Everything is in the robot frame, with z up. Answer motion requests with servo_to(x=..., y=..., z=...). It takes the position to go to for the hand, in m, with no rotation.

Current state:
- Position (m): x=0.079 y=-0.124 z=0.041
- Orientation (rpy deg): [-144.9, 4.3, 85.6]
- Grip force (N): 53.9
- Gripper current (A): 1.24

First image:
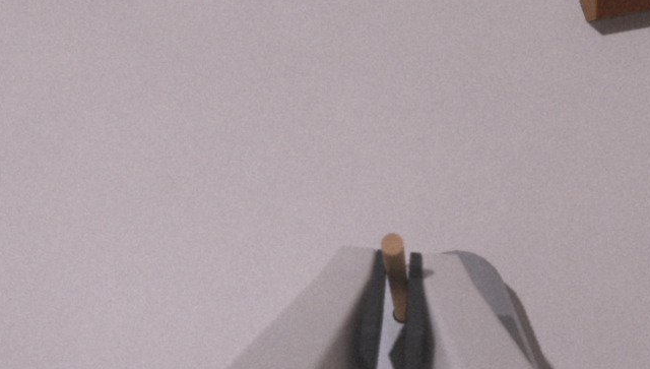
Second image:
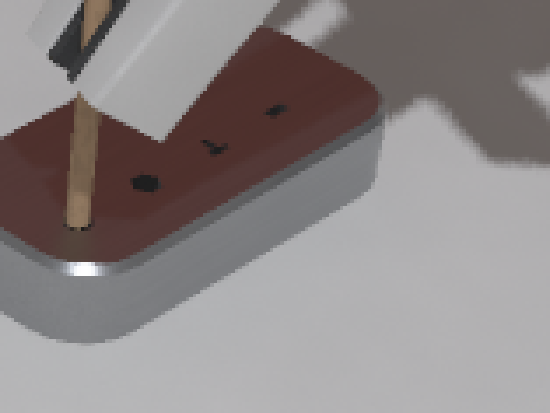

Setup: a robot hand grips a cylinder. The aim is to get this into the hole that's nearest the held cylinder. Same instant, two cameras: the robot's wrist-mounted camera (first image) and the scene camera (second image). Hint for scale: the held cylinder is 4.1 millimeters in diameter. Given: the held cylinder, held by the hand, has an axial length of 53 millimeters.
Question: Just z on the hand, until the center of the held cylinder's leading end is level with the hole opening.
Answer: servo_to(x=0.079, y=-0.124, z=0.041)
